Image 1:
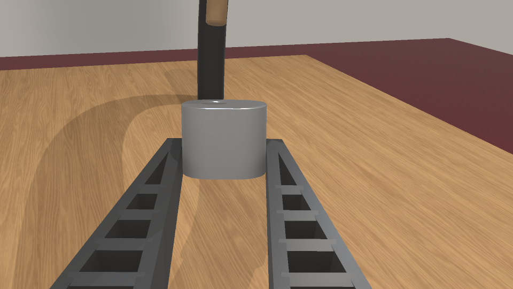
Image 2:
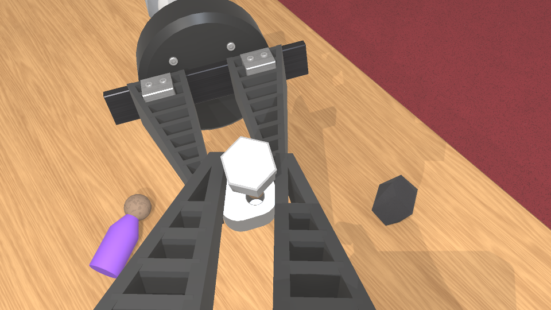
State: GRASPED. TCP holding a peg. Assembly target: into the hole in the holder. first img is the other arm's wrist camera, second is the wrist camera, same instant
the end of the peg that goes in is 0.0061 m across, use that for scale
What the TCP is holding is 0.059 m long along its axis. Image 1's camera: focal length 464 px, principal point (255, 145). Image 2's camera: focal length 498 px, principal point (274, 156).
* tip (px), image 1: (215, 24)
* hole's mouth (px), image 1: (214, 102)
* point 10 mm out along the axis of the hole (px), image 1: (213, 68)
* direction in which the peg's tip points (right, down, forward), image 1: [-0.06, 1.00, 0.05]
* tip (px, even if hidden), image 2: (255, 190)
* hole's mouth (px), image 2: (255, 195)
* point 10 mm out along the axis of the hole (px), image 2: (254, 188)
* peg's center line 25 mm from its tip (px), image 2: (253, 181)
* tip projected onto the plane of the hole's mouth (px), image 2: (257, 206)
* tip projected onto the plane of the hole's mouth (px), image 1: (216, 100)
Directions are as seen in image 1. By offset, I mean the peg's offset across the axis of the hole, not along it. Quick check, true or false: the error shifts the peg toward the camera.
False
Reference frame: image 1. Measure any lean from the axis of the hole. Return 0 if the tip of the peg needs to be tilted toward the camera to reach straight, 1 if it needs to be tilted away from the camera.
1
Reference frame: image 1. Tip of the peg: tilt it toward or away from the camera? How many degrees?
Away, 10°
